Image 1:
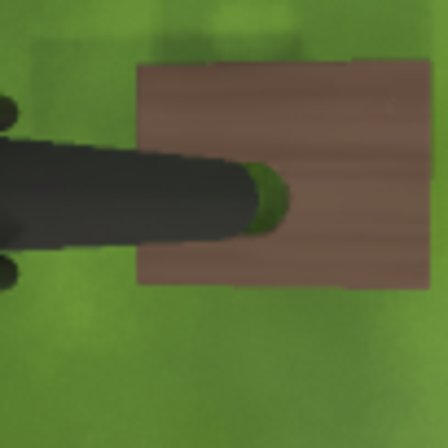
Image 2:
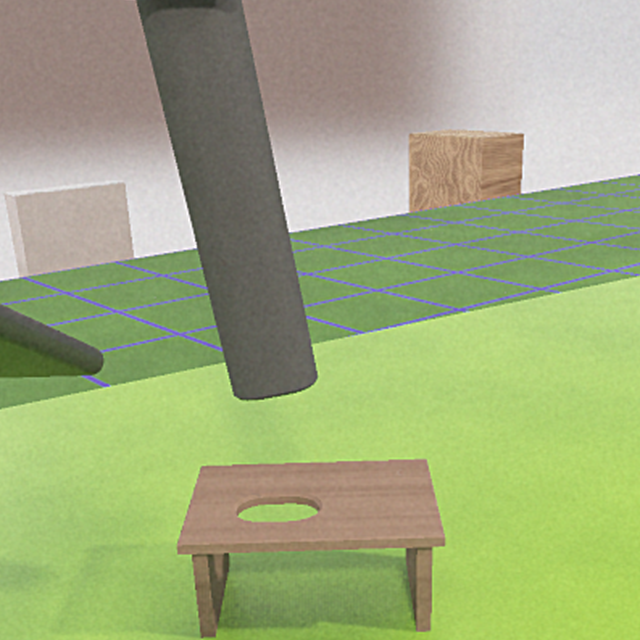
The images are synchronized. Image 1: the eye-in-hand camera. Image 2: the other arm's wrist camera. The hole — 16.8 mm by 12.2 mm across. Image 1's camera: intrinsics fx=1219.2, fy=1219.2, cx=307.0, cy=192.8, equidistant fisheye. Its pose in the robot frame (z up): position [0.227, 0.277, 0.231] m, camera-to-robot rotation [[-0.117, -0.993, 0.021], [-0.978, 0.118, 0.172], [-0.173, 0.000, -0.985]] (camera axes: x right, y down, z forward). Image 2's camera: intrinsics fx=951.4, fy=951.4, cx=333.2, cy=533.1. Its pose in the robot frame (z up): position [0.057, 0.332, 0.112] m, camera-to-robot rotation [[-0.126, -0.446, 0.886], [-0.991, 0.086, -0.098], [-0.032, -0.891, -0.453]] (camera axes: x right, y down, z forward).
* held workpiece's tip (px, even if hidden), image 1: x=208, y=199
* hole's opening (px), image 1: x=238, y=198
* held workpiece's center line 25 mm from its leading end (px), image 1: x=131, y=197
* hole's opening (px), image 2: x=277, y=506
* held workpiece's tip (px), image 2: x=276, y=388
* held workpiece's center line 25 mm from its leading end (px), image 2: x=246, y=256
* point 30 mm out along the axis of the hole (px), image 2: x=268, y=362
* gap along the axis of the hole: 25 mm
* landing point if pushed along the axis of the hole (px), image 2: x=283, y=506
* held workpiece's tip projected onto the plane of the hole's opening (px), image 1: x=245, y=198
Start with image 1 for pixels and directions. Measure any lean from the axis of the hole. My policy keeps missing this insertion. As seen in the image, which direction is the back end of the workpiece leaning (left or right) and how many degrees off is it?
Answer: Left, 9 degrees
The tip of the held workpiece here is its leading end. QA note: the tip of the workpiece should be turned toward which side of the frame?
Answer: Left
